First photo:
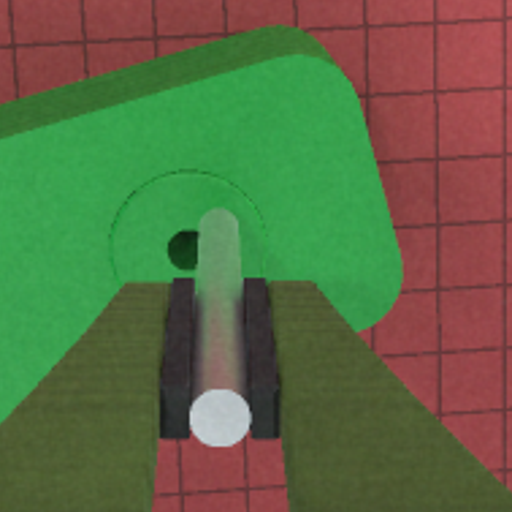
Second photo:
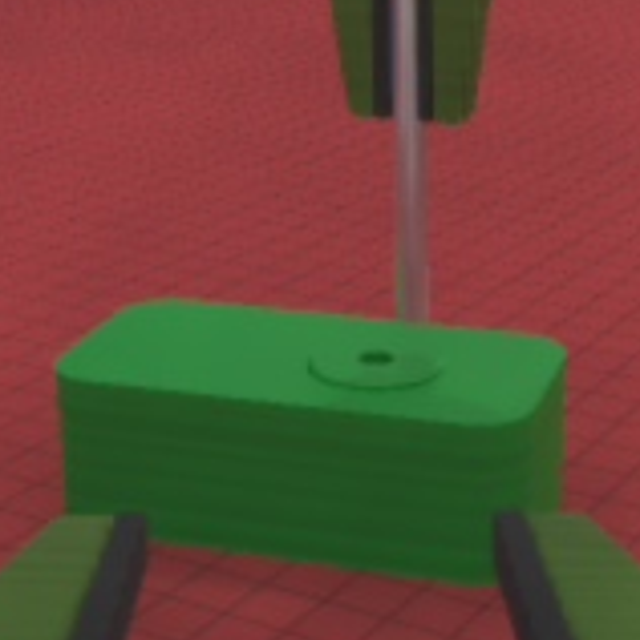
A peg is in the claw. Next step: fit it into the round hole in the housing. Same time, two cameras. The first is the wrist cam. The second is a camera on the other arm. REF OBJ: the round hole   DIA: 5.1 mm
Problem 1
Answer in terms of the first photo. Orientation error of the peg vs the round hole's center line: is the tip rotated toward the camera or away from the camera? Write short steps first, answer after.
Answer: Tip at (218, 227)
50 mm back along its center line: (219, 382)
If it were straight, that would be at (253, 410)
The difference has a component of 31.9 px toward the camera
At about 11.79 px/mm, that's 31.9 / 11.79 = 2.7 mm
Its tail end leans asin(2.7 / 50) = 3° that way, so its tip points away from the camera
=> away
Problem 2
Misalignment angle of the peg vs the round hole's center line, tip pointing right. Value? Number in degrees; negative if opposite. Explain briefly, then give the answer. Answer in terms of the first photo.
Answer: Tip at (218, 227)
50 mm back along its center line: (219, 382)
If it were straight, that would be at (253, 410)
The difference has a component of 29.0 px left
At about 12.6 px/mm, that's 29.0 / 12.6 = 2.3 mm
Its tail end leans asin(2.3 / 50) = 3° that way, so its tip points right
=> 3
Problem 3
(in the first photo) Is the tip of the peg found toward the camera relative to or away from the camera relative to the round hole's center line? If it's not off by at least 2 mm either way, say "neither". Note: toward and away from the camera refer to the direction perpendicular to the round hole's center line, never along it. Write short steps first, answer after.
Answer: The first photo: tip at (218, 227), round hole at (188, 250)
The second photo: tip at (412, 319), round hole at (375, 358)
Let g be the gap along the axis, d the offset away from the first photo's camera, and s the offset to the right in the first photo
s ≈ 3.8 mm
In the first photo it looks -2.2 mm out along the axis: 0.31 g + 0.95 d - 0.04 s = -2.2
In the second photo it looks 5.4 mm out along the axis: 0.93 g - 0.32 d - 0.15 s = 5.4
Solving: g = 5.1 mm, d = -3.8 mm
=> toward
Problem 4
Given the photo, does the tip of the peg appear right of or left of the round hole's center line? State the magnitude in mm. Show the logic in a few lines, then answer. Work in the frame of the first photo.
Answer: Tip at (218, 227), round hole at (188, 250)
Gap along the axis ≈ 5.1 mm
Pushed straight in, it lands at (216, 214)
Its miss has a component of 32.6 px right
Scale that way ≈ 8.48 px/mm
Offset = 32.6 / 8.48 = 3.8 mm
=> 3.8 mm right
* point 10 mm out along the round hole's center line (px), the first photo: (191, 277)
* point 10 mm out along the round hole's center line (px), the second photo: (375, 290)
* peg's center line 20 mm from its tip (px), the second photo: (410, 177)
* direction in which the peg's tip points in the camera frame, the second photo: [0.03, 0.96, 0.27]
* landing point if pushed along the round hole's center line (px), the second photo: (412, 353)
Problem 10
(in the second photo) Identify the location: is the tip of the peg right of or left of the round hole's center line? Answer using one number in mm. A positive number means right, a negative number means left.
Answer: 5.1
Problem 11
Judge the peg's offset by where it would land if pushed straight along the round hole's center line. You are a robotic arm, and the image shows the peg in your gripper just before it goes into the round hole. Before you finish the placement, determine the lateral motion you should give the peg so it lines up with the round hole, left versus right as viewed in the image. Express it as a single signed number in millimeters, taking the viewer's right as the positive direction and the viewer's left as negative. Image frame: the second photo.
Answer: -5.1 mm
